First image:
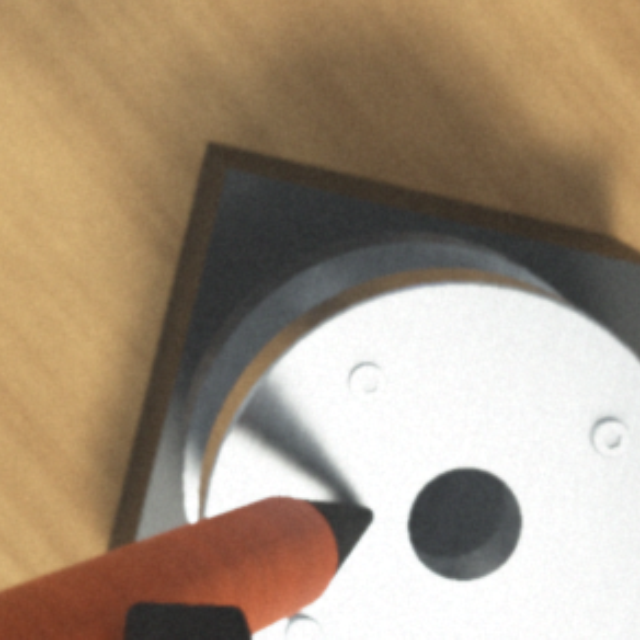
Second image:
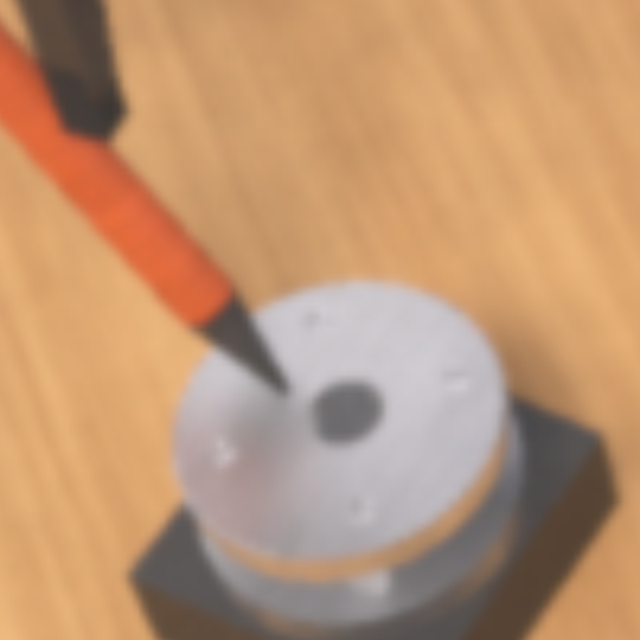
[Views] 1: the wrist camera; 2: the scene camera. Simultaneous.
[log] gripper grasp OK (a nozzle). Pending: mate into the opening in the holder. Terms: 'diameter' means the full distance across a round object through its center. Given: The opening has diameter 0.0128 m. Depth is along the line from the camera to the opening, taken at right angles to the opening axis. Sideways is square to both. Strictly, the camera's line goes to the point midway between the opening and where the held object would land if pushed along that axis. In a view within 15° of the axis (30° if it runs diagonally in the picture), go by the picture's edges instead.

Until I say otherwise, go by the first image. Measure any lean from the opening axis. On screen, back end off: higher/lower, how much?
Higher, 9.2°

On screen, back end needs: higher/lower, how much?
Lower, 9.2°

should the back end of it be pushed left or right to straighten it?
right

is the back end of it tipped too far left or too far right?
left

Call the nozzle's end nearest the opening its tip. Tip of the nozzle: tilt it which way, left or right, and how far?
31.1° to the left

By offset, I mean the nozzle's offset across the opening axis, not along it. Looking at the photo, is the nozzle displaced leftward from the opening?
Yes

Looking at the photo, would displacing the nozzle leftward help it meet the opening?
No

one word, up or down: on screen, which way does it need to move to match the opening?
down
